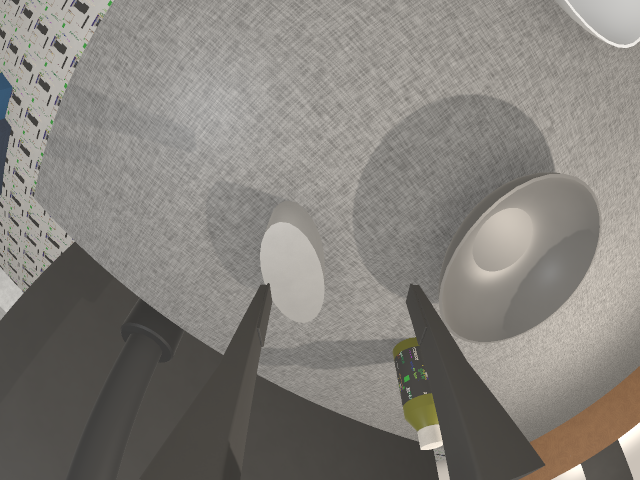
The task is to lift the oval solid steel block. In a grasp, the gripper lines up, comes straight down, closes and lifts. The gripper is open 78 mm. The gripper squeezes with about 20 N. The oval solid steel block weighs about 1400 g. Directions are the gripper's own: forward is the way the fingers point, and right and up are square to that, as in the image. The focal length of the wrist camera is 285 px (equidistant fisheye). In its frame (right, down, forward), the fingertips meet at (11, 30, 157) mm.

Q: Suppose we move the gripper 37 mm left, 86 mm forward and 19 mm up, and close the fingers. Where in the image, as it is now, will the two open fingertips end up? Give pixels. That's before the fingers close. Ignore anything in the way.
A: (241, 200) and (338, 199)

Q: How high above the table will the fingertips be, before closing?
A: 23 mm

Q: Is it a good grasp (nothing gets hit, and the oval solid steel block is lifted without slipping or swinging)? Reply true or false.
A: false
